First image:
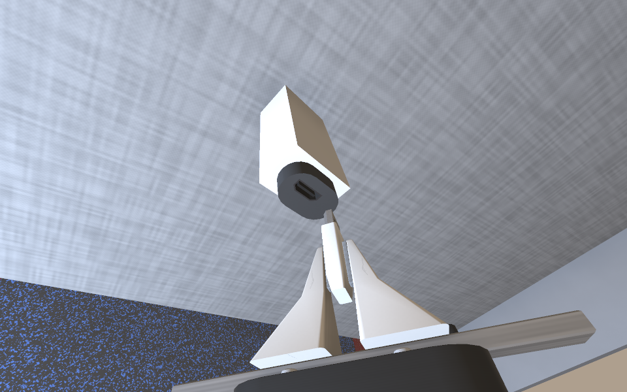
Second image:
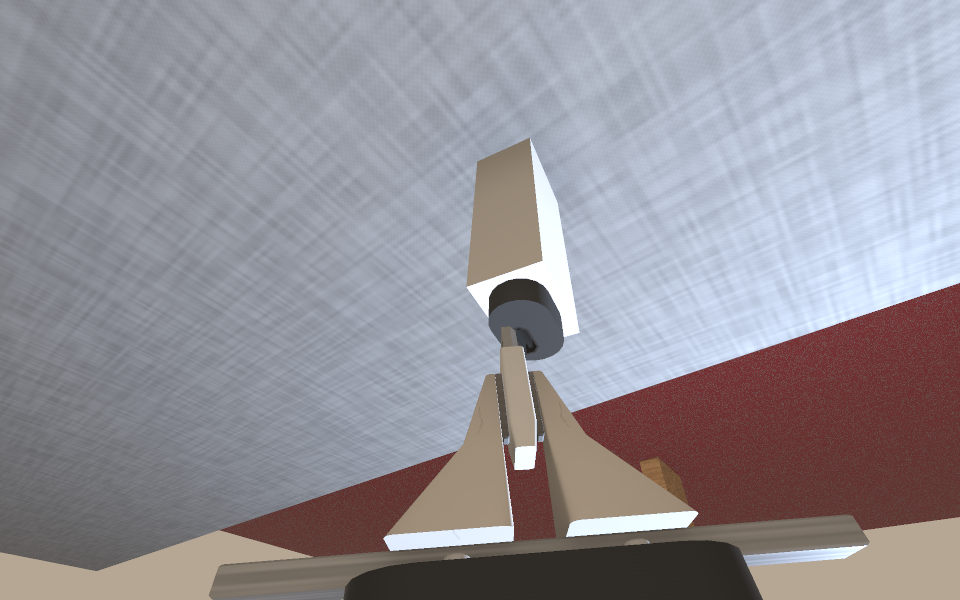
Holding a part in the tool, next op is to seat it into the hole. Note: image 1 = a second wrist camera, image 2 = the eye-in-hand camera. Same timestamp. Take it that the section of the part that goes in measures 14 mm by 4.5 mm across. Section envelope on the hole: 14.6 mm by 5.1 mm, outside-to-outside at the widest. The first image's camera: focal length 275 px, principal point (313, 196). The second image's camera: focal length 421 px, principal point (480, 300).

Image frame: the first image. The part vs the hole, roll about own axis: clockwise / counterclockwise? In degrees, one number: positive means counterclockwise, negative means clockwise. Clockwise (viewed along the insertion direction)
-25
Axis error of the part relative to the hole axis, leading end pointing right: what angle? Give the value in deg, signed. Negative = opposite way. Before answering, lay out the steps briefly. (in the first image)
Leading end at (331, 219)
30 mm back along its center line: (338, 273)
If it were straight, that would be at (345, 269)
The difference has a component of 6.8 px left
At about 2.45 px/mm, that's 6.8 / 2.45 = 2.8 mm
Its tail end leans asin(2.8 / 30) = 5° that way, so its leading end points right
=> 5
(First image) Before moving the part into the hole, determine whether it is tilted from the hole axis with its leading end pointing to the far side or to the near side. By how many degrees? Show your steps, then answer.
Leading end at (331, 219)
30 mm back along its center line: (338, 273)
If it were straight, that would be at (345, 269)
The difference has a component of 2.3 px to the far side
At about 1.43 px/mm, that's 2.3 / 1.43 = 1.6 mm
Its tail end leans asin(1.6 / 30) = 3° that way, so its leading end points to the near side
=> Near side, 3 deg
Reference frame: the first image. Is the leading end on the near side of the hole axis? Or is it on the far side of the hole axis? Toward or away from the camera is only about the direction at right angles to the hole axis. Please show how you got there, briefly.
The first image: leading end at (331, 219), hole at (306, 191)
The second image: leading end at (508, 340), hole at (525, 340)
Let g be the gap along the axis, d the offset away from the first image's camera, and s the offset to the right in the first image
s ≈ 8.5 mm
In the first image it looks 15.6 mm out along the axis: 0.62 g + 0.78 d - 0.04 s = 15.6
In the second image it looks -0.1 mm out along the axis: 0.78 g - 0.62 d - 0.14 s = -0.1
Solving: g = 10.8 mm, d = 11.8 mm
=> Far side
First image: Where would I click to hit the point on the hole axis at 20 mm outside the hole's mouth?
(312, 219)
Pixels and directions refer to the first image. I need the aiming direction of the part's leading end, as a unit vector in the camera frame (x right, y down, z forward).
[-0.06, -0.68, 0.73]
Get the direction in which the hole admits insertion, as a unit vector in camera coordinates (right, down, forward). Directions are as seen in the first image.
[-0.14, -0.62, 0.77]
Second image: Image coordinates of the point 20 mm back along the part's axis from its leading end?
(515, 392)
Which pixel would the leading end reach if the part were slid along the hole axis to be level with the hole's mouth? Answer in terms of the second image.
(507, 316)
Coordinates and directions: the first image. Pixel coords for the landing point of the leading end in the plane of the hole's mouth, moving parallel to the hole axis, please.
(327, 204)
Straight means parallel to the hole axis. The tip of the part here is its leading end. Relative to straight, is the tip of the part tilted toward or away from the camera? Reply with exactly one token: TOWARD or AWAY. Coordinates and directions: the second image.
AWAY
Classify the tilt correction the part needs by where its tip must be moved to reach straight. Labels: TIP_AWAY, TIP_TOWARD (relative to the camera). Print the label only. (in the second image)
TIP_TOWARD
